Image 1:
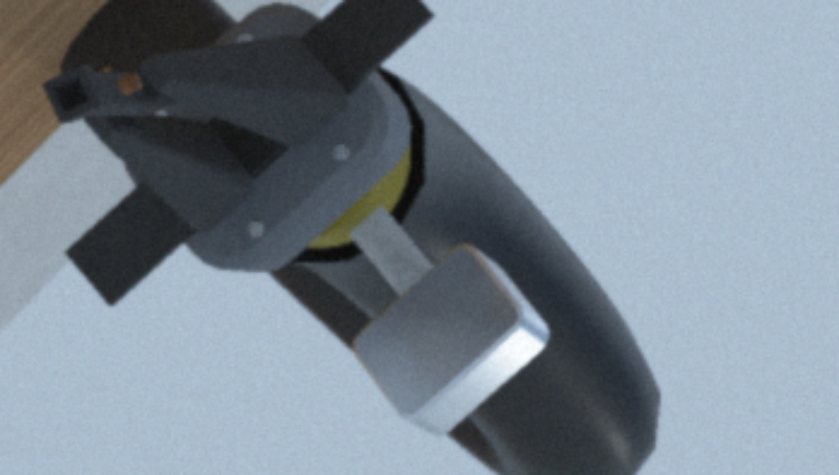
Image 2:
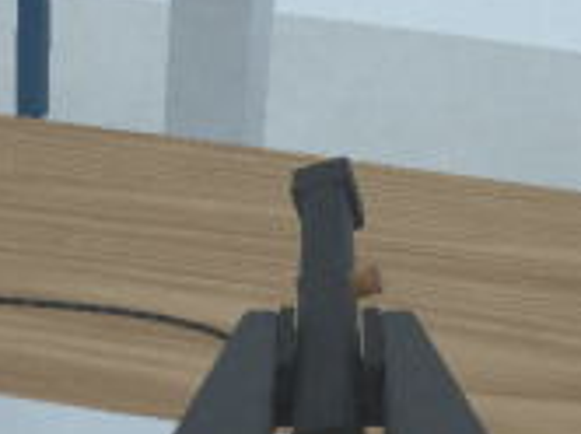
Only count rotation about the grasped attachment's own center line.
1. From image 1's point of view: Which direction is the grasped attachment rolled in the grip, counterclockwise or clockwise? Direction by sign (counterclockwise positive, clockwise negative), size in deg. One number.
-17
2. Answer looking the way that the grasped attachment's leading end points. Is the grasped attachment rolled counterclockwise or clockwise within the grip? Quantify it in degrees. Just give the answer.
17° counterclockwise
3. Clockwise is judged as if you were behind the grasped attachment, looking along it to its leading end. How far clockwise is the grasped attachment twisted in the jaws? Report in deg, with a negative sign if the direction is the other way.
-17
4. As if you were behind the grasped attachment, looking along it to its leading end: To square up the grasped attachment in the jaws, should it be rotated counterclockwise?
no
